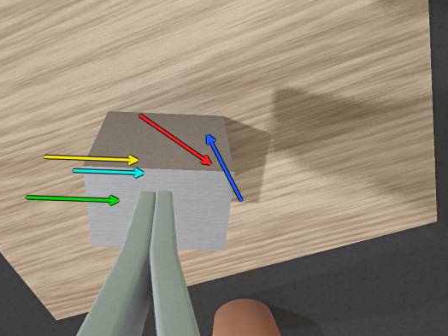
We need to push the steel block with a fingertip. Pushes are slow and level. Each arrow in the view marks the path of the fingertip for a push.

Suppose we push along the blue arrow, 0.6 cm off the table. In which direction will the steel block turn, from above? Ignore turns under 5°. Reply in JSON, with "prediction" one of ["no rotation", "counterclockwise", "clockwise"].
{"prediction": "counterclockwise"}
